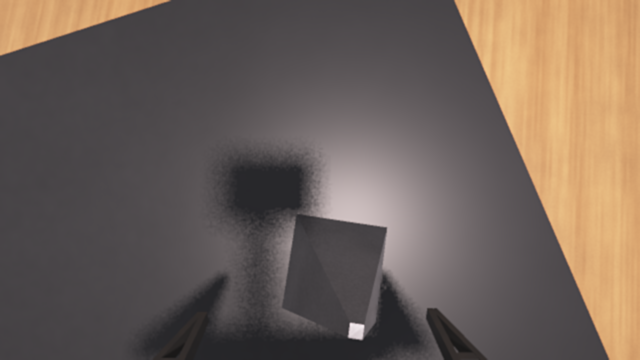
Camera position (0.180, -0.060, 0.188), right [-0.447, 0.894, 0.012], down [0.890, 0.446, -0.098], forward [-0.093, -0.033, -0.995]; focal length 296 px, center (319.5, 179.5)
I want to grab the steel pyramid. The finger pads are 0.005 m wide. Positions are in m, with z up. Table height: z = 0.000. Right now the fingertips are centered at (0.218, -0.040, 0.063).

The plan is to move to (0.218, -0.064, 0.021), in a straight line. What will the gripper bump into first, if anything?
The steel pyramid

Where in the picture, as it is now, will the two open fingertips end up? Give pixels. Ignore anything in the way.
(197, 269) and (359, 267)

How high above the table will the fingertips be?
0.021 m

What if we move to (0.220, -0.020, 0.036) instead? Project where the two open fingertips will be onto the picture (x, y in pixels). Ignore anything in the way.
(260, 320) and (440, 317)

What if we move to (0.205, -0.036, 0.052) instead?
(239, 284) and (437, 281)

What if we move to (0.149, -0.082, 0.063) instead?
(198, 123) and (403, 122)

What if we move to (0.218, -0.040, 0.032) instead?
(230, 294) and (404, 292)

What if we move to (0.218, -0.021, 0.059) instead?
(251, 334) and (463, 330)
